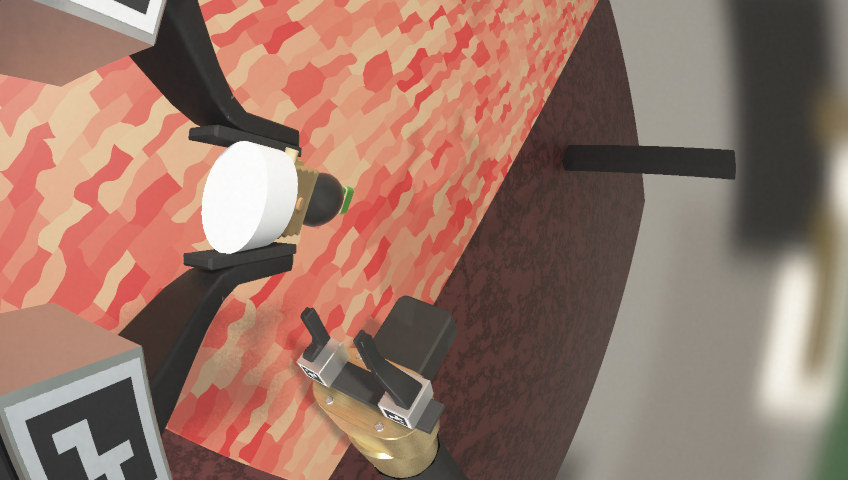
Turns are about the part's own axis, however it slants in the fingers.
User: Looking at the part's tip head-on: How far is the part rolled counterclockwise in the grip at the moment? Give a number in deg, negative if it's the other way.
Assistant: 16.6
